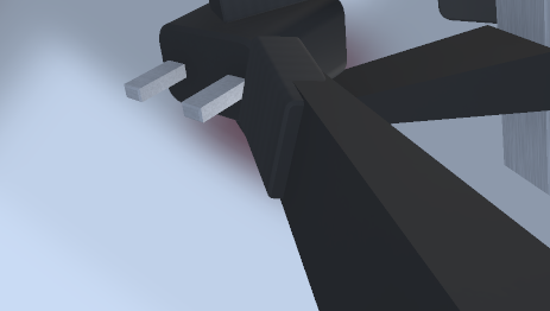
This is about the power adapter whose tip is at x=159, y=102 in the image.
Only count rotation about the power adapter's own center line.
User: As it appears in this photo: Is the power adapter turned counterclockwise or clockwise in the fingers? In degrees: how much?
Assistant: clockwise, 5°
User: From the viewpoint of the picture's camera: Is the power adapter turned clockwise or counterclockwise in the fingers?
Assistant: clockwise
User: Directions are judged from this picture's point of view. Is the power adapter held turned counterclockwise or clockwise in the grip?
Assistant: clockwise
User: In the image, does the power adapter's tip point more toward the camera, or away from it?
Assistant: toward
